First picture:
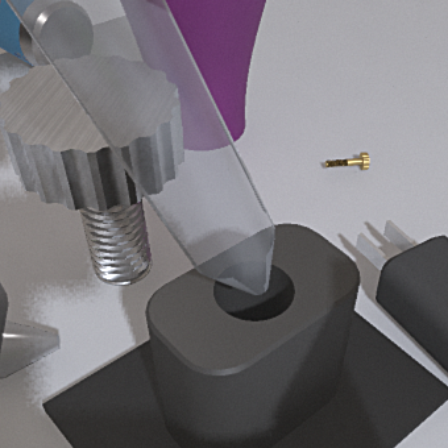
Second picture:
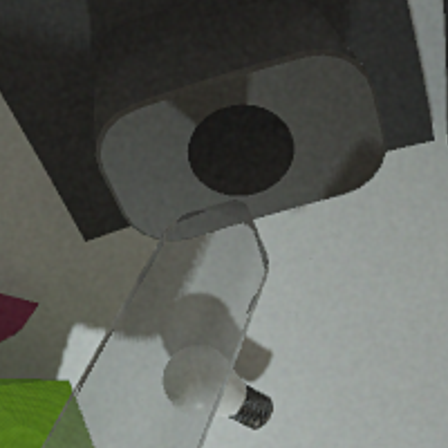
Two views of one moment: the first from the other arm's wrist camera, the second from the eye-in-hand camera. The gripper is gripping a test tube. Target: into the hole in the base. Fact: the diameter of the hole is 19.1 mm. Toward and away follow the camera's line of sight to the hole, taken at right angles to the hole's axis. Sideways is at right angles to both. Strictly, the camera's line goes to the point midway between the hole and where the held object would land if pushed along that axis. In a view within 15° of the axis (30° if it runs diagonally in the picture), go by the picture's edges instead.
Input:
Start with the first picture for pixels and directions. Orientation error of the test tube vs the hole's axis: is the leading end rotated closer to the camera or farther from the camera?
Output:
farther
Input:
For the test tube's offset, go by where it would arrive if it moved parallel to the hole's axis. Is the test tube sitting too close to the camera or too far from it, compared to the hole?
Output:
Too close
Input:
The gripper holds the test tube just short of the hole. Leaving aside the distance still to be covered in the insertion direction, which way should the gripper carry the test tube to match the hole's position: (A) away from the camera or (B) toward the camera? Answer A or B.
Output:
A
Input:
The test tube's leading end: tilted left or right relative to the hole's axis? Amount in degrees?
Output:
right, 20°
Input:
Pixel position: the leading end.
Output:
[258, 286]
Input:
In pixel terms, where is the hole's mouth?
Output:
[254, 289]
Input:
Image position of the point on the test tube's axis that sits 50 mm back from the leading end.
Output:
[150, 104]
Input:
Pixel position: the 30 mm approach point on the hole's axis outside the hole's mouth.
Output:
[256, 187]
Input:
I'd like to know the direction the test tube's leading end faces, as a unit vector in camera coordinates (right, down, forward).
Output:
[0.29, 0.52, 0.81]
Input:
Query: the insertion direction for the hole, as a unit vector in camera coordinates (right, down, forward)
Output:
[-0.06, 0.64, 0.76]
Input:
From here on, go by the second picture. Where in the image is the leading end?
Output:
[236, 210]
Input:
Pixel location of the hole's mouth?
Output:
[241, 151]
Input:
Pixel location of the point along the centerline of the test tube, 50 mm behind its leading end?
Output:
[146, 400]
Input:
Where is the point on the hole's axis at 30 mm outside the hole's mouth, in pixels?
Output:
[271, 245]
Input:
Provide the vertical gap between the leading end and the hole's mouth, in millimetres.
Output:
9.0 mm
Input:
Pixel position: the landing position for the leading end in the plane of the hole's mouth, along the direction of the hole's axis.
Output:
[229, 185]
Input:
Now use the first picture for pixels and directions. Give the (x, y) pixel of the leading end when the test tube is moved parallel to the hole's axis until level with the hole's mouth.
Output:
[257, 313]
